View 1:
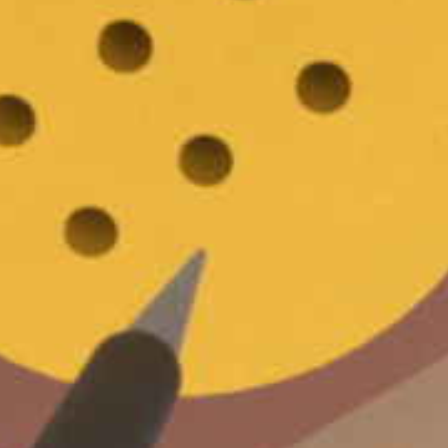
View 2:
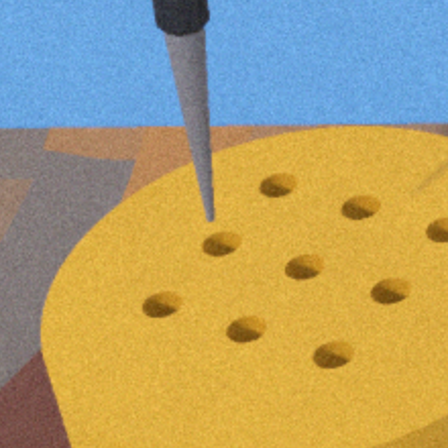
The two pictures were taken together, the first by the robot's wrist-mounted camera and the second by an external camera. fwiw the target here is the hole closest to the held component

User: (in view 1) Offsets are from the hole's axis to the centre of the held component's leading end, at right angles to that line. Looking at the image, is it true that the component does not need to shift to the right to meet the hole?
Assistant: Yes

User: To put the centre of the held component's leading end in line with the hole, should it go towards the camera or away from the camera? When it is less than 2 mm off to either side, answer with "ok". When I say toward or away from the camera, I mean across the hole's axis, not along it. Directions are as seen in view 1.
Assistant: ok

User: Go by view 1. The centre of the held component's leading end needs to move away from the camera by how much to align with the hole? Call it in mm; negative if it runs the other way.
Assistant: -1.0

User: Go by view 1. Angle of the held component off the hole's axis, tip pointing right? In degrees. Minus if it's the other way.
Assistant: 4.7

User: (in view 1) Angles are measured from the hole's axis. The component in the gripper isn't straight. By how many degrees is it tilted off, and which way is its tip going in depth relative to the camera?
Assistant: 5.2°, tip away from the camera

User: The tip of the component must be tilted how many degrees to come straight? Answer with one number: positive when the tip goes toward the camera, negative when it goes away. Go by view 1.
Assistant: +5.2°
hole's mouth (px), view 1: x=205, y=160
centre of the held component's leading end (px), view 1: x=201, y=254
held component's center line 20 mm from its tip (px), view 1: x=165, y=319
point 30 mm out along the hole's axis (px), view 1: x=174, y=265
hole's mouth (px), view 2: x=246, y=329
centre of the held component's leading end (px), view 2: x=210, y=219
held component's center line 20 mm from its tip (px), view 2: x=194, y=103
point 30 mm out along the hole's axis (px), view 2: x=207, y=174
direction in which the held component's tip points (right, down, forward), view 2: [0.04, 0.83, 0.56]
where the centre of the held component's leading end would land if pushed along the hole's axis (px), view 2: x=241, y=339
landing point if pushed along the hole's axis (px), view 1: x=222, y=173

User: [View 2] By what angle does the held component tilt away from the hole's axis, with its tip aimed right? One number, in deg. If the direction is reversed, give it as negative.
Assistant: -5.4

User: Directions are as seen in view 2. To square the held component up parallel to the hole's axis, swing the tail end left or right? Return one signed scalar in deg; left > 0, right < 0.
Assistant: 5.4

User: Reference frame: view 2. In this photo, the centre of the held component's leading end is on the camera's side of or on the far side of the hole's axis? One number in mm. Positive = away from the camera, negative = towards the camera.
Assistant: -2.2

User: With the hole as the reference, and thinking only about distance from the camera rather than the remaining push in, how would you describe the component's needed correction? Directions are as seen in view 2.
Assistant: Further from the camera
